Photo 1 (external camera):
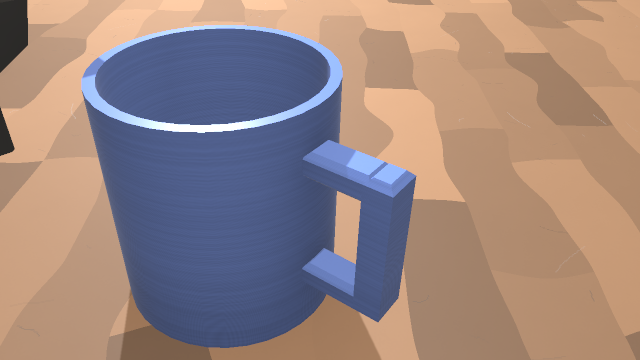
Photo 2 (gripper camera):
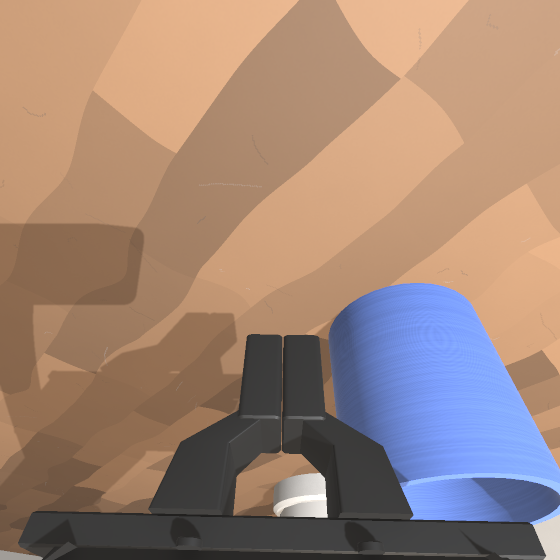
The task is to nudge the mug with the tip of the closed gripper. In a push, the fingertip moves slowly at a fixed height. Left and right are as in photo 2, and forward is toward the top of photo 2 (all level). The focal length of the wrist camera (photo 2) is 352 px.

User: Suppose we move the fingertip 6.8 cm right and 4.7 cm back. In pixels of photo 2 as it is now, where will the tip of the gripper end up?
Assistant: [450, 428]

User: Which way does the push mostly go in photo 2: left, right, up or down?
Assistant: right

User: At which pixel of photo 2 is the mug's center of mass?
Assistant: [416, 401]

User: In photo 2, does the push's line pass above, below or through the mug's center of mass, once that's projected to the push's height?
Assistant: Above it

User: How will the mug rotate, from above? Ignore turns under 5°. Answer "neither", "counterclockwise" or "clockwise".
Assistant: clockwise

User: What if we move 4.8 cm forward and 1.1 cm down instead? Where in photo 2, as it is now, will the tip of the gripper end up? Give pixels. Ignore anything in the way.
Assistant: [284, 200]

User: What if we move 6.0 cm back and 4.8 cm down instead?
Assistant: [282, 348]
